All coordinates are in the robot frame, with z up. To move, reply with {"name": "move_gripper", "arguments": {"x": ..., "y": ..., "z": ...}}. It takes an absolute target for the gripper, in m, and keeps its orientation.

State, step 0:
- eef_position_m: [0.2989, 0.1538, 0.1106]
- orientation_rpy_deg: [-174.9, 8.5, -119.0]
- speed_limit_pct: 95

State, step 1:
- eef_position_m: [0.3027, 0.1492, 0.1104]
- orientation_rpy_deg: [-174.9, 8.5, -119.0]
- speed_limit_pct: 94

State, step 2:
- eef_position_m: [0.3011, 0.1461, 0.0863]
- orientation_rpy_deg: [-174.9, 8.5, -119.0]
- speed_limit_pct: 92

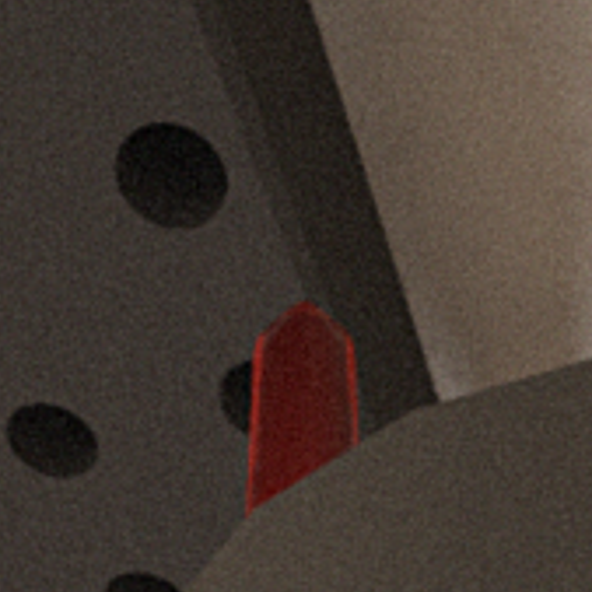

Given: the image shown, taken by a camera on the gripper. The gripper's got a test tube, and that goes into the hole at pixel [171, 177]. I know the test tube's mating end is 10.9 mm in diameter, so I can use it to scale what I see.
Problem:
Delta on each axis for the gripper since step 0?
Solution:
[0.0022, -0.0077, -0.0243]
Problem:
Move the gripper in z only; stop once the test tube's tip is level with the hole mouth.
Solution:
{"name": "move_gripper", "arguments": {"x": 0.3011, "y": 0.1461, "z": 0.0718}}
